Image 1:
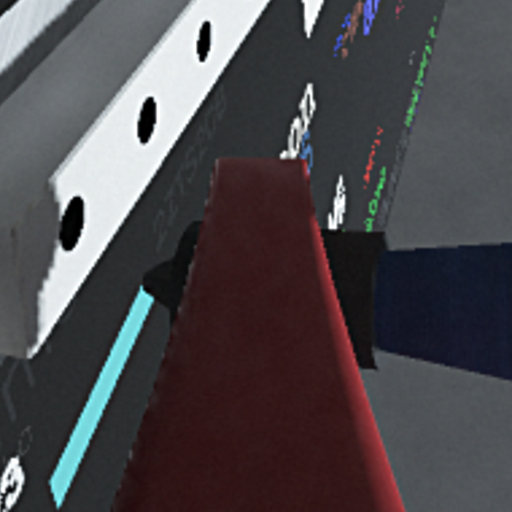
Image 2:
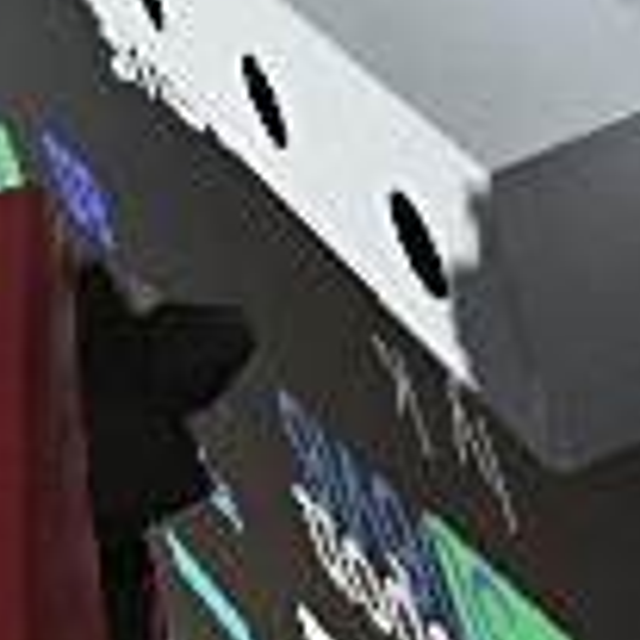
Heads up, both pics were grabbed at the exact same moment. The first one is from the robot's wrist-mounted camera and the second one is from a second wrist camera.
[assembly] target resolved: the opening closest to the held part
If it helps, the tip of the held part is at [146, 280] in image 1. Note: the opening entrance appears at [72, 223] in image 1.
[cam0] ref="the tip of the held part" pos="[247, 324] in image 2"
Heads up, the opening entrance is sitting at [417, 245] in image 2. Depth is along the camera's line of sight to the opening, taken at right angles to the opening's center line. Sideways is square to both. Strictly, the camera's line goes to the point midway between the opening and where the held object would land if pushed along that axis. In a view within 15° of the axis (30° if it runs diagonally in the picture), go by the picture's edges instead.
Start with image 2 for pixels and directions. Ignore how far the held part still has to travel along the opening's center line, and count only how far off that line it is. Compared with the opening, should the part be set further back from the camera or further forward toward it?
Further back

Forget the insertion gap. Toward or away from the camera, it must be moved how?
Away from the camera

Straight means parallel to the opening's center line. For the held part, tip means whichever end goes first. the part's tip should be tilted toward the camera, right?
no

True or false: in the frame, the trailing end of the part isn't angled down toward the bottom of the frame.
False

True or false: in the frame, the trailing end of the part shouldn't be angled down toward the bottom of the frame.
True
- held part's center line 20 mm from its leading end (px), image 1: [312, 294]
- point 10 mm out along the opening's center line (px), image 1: [148, 236]
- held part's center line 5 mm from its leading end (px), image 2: [162, 367]
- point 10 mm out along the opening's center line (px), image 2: [253, 312]
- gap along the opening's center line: 12 mm
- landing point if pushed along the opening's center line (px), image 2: [445, 243]
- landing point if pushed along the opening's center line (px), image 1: [56, 264]

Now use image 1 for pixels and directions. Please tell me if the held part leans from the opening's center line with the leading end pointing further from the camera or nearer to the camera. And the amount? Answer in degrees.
3° further

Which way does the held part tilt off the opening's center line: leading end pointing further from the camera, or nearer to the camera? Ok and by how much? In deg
3° further
